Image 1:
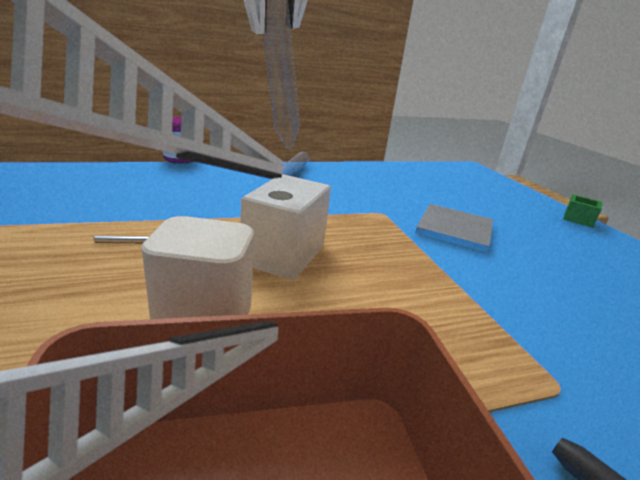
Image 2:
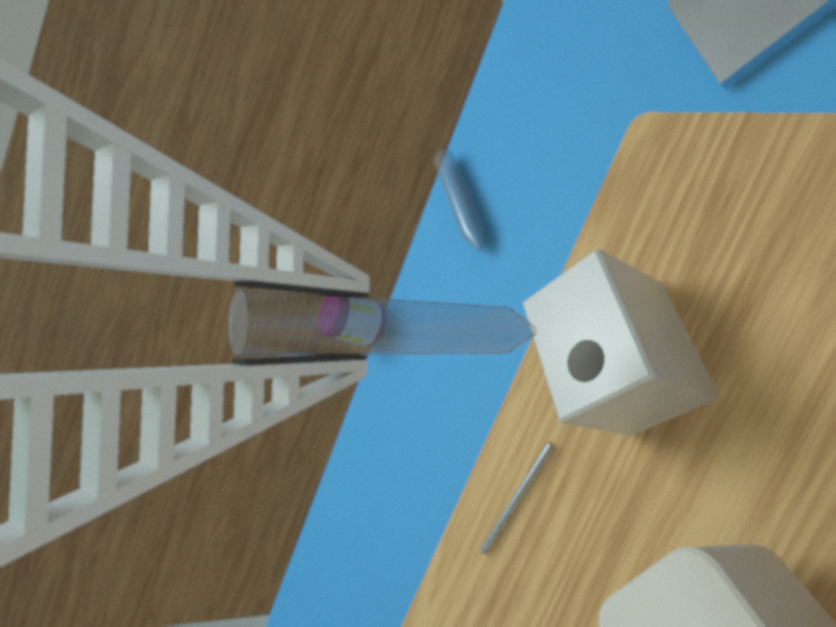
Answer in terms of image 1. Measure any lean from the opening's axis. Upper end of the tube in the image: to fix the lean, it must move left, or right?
right

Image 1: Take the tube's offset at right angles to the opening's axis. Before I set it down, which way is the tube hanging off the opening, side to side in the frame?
Right

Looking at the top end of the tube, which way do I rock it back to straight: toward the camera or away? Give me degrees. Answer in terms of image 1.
Away from the camera, 6°

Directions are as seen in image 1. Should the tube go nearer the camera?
Yes
